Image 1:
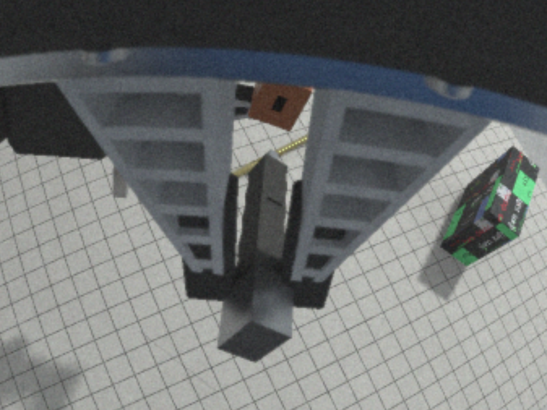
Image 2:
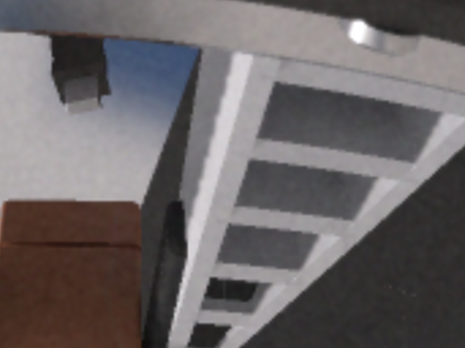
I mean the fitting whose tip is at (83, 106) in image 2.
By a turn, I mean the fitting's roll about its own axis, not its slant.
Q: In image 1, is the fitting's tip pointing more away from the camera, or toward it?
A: Away
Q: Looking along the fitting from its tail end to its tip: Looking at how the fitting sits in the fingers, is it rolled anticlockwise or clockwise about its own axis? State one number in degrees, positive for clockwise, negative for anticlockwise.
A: 30
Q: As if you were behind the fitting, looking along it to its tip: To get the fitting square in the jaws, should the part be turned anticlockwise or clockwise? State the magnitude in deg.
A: Anticlockwise, 30 degrees
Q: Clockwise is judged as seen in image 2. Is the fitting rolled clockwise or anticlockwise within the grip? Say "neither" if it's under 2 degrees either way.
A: Anticlockwise
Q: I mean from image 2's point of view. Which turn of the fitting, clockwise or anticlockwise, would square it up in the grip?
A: Clockwise
